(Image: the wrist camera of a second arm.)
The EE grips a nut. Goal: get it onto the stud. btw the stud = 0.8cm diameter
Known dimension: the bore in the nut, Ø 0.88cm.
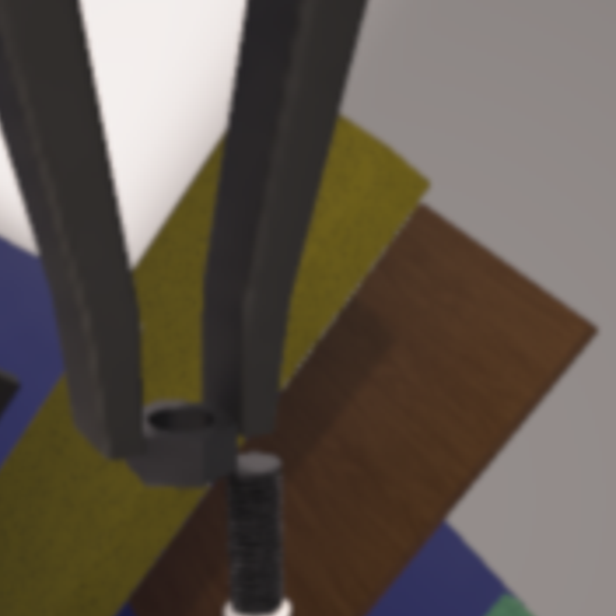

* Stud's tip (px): (253, 462)
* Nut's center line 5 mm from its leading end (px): (180, 432)
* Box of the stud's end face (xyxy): [224, 453, 280, 471]
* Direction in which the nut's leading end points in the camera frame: [-0.06, 0.90, 0.44]
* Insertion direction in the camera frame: [0.00, 0.93, 0.36]
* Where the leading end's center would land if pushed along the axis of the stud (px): (181, 475)
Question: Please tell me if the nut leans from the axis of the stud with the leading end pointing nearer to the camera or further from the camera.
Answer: Further
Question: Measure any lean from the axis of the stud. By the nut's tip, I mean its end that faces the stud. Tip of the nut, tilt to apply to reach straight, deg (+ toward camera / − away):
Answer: 6°
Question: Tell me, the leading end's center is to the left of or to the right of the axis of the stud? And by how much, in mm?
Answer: 9.6 mm left
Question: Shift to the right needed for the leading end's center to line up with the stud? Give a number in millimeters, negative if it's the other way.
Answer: 9.6
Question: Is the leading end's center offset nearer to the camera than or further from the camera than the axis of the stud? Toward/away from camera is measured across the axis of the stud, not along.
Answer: Nearer
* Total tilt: 6 degrees
